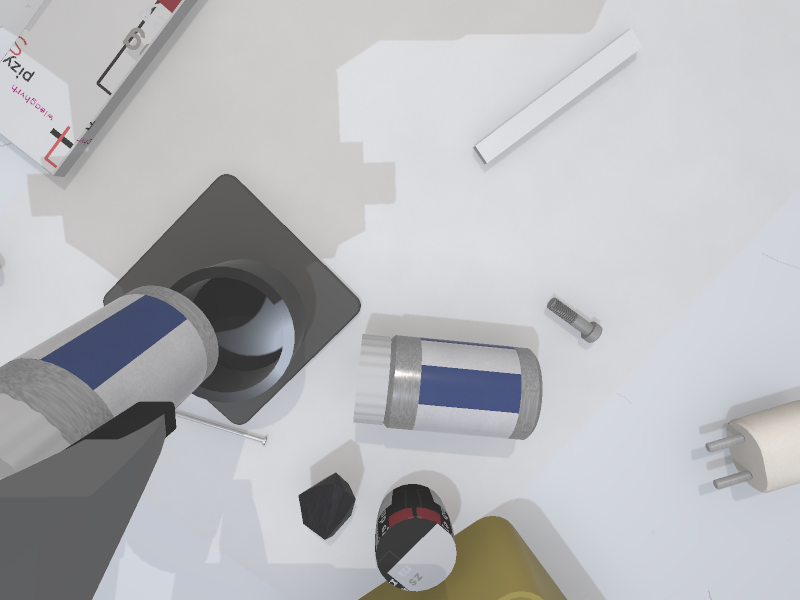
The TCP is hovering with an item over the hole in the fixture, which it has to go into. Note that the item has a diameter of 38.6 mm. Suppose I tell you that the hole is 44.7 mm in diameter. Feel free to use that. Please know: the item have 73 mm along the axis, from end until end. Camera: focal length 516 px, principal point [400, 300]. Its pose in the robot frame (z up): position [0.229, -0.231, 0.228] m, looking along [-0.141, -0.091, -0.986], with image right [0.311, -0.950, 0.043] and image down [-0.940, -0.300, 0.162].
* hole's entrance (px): [224, 336]
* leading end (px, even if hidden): [170, 334]
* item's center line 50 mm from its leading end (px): [52, 425]
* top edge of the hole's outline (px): [220, 277]
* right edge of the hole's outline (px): [283, 335]
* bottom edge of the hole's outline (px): [227, 392]
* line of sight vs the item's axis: 46 degrees
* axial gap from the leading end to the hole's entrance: 15.7 mm
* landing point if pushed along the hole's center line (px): [187, 325]

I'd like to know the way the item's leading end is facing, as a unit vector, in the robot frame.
[0.33, -0.17, -0.93]

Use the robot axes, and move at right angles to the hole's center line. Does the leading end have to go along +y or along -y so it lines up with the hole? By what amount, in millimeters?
-y, 14.2 mm

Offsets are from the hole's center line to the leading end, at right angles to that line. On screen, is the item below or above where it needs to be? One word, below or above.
above

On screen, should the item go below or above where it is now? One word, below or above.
below

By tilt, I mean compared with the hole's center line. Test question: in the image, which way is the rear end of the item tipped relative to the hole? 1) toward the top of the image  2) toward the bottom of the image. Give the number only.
2

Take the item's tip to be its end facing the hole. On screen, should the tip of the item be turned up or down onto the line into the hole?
down

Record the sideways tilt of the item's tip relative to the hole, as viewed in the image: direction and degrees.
Right, 15°

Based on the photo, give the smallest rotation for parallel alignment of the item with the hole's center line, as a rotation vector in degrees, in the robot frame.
[10, 20, 0]
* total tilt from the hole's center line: 22 degrees
